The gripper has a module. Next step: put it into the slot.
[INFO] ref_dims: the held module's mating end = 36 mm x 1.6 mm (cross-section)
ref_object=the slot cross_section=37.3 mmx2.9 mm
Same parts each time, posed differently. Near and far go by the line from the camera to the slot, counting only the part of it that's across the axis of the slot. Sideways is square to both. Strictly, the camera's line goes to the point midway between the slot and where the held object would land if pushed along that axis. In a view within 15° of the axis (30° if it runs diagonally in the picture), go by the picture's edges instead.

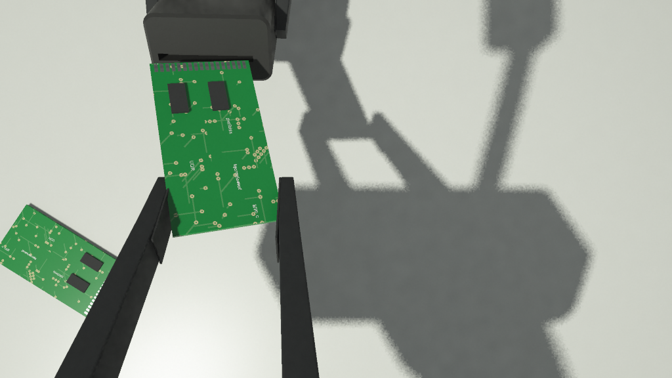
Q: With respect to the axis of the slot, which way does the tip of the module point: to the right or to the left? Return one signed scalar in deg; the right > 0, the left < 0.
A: -26

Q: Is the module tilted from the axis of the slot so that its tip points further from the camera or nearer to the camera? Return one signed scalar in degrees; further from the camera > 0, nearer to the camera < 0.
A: -21

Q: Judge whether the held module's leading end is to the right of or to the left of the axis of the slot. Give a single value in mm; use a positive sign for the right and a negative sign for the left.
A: -1.1
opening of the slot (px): (206, 57)

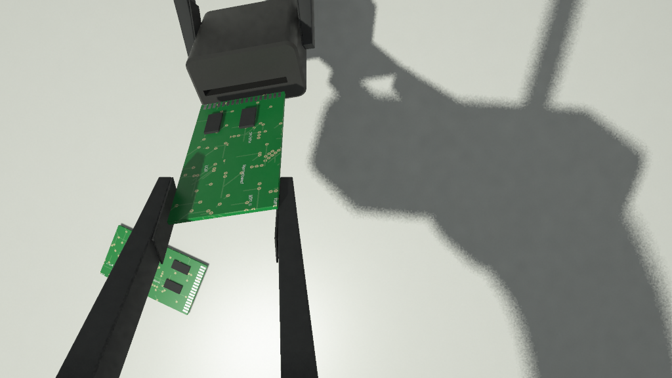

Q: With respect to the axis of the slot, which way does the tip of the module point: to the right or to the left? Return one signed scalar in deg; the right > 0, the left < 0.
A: 0

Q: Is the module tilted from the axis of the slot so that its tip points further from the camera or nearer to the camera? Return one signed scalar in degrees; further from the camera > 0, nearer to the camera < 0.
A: 0

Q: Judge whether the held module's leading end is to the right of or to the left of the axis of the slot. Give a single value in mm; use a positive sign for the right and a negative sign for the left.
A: 0.1
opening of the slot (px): (245, 86)

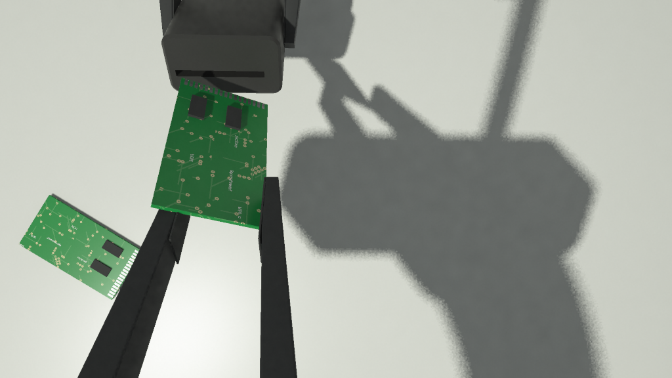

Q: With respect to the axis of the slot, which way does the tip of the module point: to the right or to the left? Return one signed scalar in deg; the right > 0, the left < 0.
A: -4

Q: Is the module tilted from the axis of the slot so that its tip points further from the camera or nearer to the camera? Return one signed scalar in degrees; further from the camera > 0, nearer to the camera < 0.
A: -3

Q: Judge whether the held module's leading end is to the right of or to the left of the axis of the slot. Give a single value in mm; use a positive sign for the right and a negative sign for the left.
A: 4.0
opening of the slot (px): (220, 73)
